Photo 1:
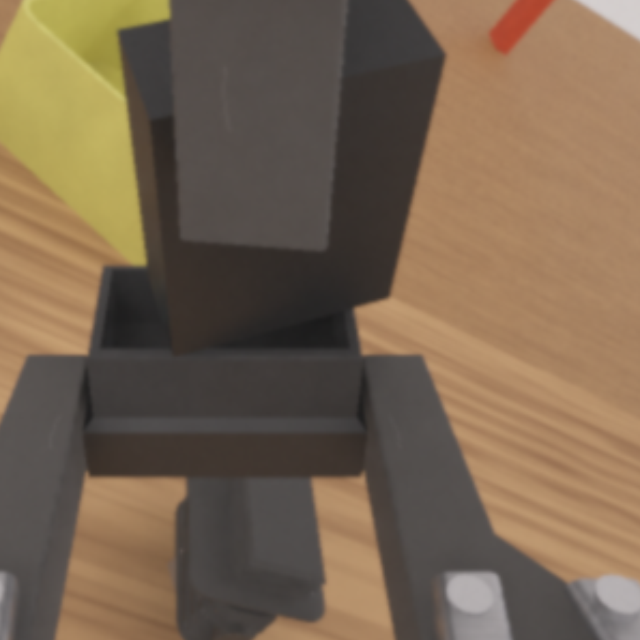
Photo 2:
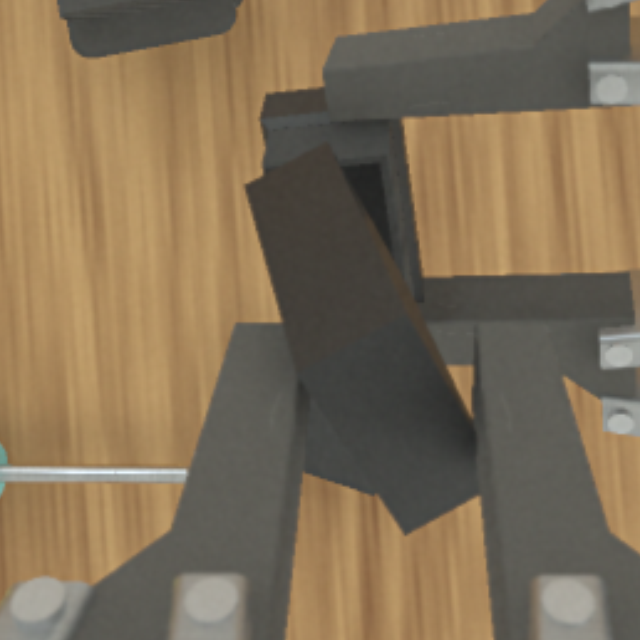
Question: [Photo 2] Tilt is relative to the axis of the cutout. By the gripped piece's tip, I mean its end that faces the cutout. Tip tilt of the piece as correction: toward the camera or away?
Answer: As correction, the tip should be tilted 3° toward the camera.
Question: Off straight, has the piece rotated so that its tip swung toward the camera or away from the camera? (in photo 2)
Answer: Away from the camera
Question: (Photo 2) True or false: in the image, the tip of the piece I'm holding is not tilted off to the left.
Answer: False
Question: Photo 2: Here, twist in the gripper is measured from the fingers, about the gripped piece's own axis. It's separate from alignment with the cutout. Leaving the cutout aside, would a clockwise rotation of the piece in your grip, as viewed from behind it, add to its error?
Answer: No
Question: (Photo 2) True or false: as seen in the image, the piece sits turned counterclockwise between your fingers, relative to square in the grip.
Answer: True
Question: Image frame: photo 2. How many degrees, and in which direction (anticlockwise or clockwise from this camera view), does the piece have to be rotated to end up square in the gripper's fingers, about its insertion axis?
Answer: 24°, clockwise
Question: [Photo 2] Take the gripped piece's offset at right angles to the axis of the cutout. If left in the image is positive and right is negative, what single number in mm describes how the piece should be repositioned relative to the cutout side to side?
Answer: -2.1 mm
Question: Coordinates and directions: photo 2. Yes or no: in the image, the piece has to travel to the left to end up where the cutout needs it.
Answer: No
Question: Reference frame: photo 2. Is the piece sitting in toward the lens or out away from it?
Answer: in
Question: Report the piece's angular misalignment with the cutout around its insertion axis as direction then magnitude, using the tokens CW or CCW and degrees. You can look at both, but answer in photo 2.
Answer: CCW 17
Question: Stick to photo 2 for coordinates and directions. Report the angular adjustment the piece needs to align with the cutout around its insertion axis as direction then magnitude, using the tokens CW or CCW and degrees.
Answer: CW 17
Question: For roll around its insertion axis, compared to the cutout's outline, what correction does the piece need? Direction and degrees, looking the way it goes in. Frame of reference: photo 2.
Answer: Clockwise 17°
